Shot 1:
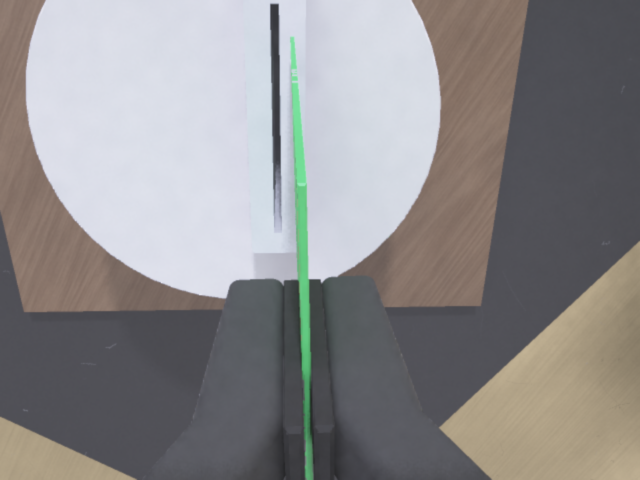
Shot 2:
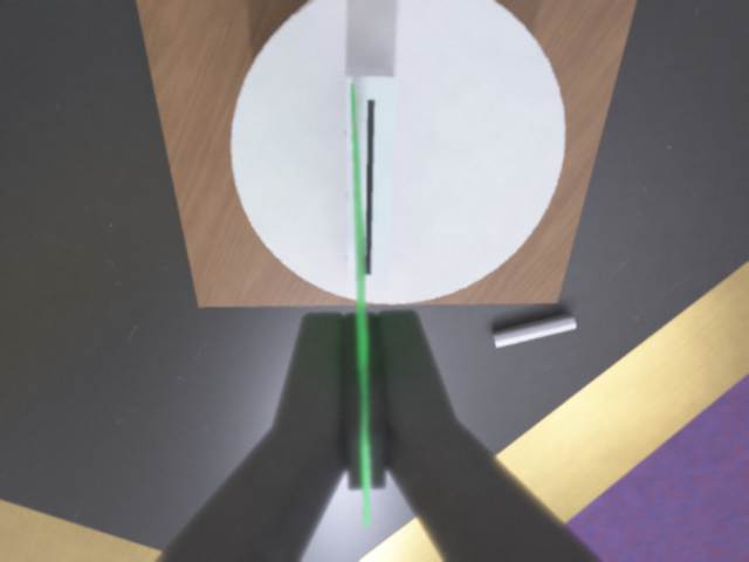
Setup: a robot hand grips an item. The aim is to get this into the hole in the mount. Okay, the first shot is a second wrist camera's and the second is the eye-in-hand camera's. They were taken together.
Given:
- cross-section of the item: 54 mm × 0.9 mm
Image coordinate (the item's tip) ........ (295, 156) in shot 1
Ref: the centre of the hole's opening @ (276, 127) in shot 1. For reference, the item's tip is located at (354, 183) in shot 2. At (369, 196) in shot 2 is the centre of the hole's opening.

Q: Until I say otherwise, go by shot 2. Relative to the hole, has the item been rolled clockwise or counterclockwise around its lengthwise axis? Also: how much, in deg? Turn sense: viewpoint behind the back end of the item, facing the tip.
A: Counterclockwise, 1 degree
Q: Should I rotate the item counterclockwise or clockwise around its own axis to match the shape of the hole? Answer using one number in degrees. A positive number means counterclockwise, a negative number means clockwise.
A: -1
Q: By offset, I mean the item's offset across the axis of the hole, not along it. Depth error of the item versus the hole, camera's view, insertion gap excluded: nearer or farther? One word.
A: nearer
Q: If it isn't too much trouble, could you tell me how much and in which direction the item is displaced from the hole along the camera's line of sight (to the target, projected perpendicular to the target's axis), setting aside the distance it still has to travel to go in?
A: 5.8 mm toward the camera
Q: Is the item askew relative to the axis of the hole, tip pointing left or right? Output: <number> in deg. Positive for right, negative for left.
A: 0
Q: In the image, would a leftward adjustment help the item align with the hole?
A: No
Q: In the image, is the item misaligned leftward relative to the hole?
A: Yes
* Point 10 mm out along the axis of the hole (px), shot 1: (275, 140)
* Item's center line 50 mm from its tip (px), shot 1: (300, 257)
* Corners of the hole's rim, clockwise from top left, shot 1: (269, 5), (279, 5), (281, 231), (274, 231)
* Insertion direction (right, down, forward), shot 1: [-0.05, -0.45, 0.89]
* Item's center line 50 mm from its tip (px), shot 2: (358, 276)
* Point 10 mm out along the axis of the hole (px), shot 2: (371, 209)
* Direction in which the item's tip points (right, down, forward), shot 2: [-0.05, -0.53, 0.85]
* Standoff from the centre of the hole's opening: 4.3 mm
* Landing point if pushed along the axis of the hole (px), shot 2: (354, 178)
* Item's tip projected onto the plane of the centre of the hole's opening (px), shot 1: (295, 150)
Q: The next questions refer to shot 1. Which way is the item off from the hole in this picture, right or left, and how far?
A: Right, 4.5 mm
